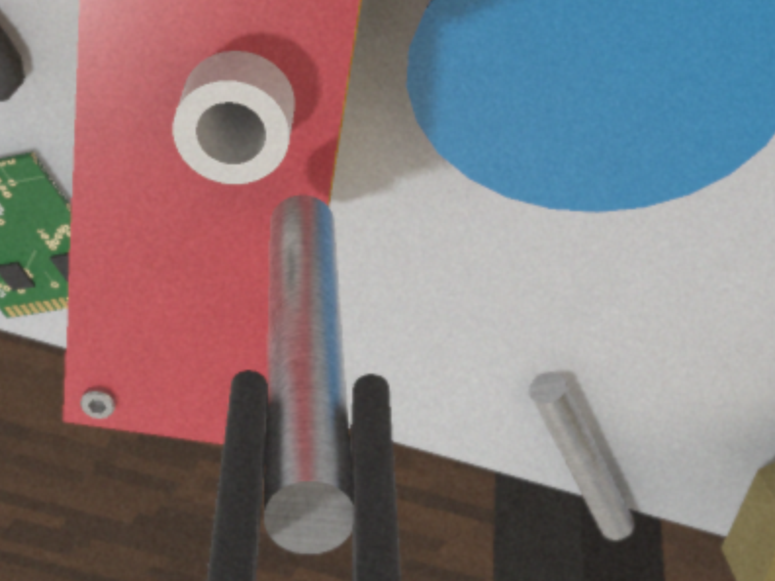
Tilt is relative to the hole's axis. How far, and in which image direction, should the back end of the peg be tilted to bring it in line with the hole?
4° to the left

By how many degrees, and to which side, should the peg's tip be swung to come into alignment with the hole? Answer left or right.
4 degrees, right

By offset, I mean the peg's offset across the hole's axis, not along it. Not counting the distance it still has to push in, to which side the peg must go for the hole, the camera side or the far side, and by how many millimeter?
To the camera side, 11.2 mm.

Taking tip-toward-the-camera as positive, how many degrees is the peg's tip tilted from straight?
-6 degrees

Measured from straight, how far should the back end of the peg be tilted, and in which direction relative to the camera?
6°, away from the camera

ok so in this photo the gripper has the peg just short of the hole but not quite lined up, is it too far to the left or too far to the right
too far to the right

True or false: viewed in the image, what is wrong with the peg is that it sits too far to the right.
True

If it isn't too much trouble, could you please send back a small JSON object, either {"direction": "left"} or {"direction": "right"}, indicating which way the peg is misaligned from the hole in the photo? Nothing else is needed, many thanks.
{"direction": "right"}
